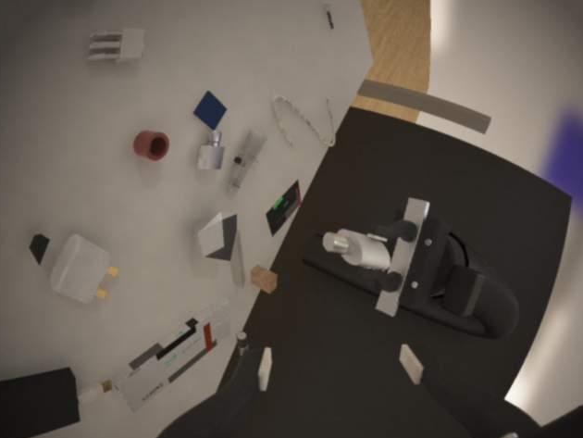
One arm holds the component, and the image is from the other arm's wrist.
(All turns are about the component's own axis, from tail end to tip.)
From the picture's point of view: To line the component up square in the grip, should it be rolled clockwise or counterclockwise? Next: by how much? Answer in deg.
20° counterclockwise
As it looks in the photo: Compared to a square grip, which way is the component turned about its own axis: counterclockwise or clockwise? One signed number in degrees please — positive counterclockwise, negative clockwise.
-20
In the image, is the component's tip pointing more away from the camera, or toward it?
Toward
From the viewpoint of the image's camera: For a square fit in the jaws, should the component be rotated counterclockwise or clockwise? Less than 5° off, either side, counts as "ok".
Counterclockwise
